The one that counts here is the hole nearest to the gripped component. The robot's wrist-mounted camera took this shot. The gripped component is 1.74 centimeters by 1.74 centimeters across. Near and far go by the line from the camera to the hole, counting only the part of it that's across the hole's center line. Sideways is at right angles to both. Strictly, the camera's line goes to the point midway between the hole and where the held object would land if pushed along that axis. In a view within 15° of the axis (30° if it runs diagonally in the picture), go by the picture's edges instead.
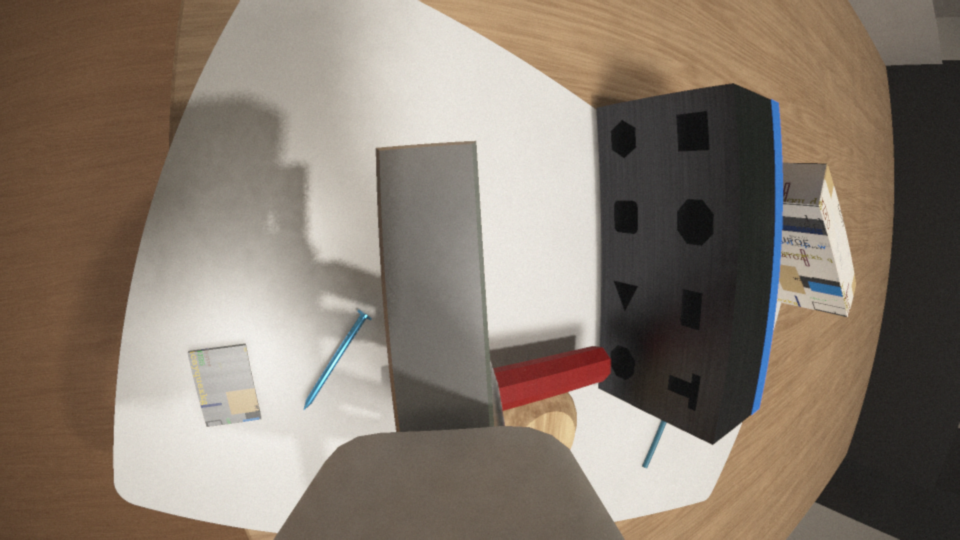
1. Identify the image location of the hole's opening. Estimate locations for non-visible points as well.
(622, 362)
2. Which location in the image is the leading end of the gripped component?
(598, 363)
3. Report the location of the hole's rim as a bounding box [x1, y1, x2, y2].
[610, 345, 634, 379]
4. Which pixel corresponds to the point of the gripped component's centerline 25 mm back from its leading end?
(561, 373)
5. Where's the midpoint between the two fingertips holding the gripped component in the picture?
(461, 394)
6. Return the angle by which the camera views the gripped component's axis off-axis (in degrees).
46
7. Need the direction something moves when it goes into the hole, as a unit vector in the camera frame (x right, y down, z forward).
[0.88, -0.14, 0.46]
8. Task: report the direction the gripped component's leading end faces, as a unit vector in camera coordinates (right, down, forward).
[0.86, -0.07, 0.50]
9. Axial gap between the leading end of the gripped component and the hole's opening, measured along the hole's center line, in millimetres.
15.0 mm
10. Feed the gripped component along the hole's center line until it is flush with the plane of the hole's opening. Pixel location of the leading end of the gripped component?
(619, 355)
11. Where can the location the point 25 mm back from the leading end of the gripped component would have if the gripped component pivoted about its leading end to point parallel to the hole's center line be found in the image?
(560, 376)
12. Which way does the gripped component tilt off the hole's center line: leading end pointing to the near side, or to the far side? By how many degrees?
4° to the far side
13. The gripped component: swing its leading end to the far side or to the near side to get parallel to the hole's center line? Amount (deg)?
4° to the near side
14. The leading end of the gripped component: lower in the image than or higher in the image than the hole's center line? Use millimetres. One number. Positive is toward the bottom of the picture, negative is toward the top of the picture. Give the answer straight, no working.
-4.0
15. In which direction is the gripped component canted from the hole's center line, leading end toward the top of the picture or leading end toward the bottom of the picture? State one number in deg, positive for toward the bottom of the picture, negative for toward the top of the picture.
+3
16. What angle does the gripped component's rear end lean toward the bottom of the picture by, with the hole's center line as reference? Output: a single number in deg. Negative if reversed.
-3
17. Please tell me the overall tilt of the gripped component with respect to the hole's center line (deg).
5
